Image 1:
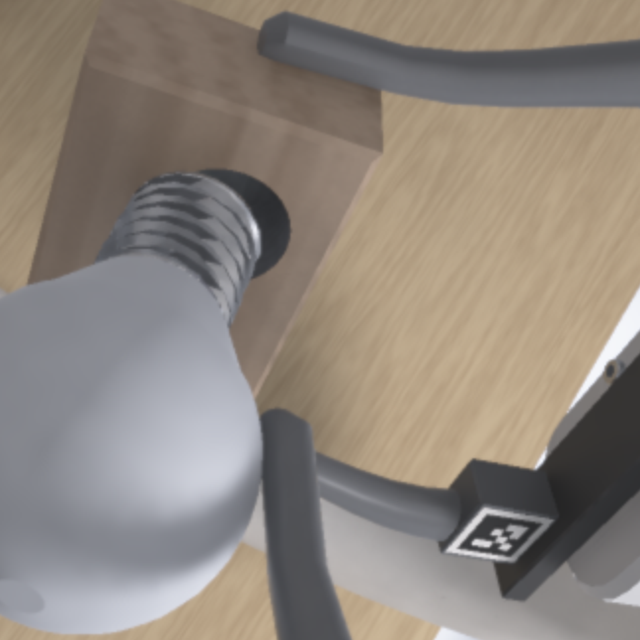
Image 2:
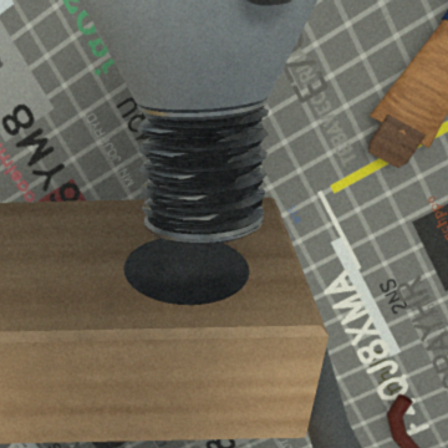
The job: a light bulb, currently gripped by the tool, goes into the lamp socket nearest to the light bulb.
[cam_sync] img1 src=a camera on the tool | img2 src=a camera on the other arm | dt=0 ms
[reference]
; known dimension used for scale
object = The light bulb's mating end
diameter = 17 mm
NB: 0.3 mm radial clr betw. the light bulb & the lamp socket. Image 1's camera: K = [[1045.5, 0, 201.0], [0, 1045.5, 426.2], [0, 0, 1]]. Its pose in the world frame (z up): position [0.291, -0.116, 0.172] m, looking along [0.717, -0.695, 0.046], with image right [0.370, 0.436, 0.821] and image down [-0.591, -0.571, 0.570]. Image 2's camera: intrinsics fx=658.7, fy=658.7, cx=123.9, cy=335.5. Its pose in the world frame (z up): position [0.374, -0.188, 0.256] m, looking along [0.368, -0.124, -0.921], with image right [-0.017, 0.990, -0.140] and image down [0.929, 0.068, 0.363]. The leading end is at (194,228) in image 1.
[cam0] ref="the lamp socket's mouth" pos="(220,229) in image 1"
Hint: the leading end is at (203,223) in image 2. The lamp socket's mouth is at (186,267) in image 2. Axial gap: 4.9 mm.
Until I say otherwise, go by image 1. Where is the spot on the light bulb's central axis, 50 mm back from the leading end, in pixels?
(36,559)

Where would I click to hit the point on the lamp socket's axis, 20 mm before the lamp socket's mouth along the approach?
(205,337)

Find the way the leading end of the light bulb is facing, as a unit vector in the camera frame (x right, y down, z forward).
[0.27, -0.70, 0.66]

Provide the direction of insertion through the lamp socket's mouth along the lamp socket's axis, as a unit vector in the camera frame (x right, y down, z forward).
[0.10, -0.73, 0.67]

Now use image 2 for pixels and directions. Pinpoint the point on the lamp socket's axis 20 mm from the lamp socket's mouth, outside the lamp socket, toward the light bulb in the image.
(192,128)

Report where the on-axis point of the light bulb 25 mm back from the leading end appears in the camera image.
(201,26)

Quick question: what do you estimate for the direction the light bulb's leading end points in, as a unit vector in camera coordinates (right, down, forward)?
[0.07, 0.87, 0.49]

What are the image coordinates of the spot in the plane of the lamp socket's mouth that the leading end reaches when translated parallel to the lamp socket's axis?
(201,253)

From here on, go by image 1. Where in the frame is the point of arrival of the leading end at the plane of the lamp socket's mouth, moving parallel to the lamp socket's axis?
(198,204)

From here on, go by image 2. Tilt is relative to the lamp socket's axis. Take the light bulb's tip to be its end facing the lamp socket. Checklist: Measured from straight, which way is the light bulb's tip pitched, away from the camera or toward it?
The tip is pitched 9° toward the camera.

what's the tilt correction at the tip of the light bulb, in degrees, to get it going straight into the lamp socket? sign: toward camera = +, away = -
-9°

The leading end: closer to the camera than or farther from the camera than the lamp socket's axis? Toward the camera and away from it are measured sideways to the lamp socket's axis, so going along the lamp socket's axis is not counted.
farther

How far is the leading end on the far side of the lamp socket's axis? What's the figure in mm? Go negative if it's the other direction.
+3.9

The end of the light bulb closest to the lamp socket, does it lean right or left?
It leans right.

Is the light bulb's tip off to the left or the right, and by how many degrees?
The right, 4°
